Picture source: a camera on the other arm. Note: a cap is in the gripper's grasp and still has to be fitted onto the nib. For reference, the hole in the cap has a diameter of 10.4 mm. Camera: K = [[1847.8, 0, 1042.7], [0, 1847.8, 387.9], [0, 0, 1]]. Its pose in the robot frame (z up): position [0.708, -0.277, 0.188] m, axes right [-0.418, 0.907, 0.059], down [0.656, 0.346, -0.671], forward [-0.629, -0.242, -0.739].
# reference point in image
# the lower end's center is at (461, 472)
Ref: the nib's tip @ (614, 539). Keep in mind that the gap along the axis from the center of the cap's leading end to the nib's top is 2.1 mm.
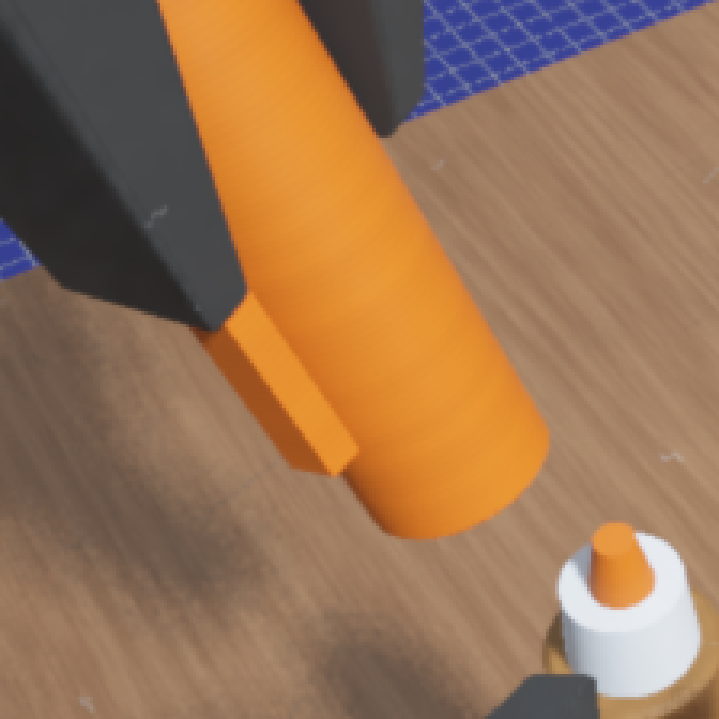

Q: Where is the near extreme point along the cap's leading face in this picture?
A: (466, 532)
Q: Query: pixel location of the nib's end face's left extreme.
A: (592, 544)
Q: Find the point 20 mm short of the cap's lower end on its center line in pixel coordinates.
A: (316, 248)
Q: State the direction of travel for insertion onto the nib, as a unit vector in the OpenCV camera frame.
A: [-0.06, 0.67, 0.74]
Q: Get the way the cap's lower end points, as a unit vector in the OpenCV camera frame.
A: [0.24, 0.72, 0.65]
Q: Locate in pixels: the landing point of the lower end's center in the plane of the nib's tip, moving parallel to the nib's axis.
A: (466, 491)
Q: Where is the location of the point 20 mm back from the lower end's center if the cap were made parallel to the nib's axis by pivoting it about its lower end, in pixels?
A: (404, 262)
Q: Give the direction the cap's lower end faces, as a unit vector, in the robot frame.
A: [-0.04, 0.31, -0.95]
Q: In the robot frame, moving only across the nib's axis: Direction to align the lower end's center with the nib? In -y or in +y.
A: +y
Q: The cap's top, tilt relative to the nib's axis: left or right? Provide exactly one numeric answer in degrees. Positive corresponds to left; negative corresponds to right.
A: 14.4
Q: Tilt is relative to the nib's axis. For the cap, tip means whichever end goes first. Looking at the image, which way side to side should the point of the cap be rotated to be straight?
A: Left
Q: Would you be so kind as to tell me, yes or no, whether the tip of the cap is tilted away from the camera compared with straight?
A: No
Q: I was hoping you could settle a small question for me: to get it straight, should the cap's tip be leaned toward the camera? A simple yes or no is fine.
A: No
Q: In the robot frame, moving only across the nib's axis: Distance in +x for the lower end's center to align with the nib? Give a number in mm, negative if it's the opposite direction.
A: -1.1
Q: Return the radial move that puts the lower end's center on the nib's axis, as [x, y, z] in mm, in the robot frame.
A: [-1.1, 11.4, 0.0]
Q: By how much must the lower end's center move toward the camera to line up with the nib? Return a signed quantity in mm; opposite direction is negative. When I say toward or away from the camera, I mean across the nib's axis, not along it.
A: 7.2
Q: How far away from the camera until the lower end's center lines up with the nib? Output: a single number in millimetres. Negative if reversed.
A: -7.2
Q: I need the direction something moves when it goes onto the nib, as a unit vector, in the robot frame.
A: [0.00, 0.00, -1.00]
